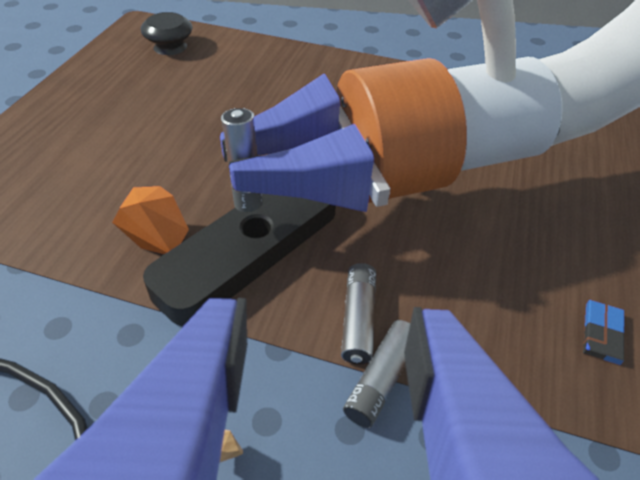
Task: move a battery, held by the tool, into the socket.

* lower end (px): (248, 203)
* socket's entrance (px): (256, 226)
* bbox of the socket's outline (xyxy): [242, 215, 270, 236]
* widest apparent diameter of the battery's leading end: 28 px
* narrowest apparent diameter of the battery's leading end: 17 px
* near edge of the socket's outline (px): (257, 236)
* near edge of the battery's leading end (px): (249, 212)
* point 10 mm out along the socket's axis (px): (255, 212)
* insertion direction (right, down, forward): [-0.03, 0.67, 0.74]
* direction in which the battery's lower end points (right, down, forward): [0.01, 0.74, 0.67]
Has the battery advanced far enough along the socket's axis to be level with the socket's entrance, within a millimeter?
no
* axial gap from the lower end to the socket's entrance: 16.8 mm
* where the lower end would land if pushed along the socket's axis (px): (250, 226)
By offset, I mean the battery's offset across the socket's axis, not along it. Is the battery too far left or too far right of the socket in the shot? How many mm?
Left, 3.1 mm
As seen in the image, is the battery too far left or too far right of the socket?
Too far left
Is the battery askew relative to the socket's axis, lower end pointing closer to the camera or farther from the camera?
closer
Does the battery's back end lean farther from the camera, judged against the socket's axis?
yes
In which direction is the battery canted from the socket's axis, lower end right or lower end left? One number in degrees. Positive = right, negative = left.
1
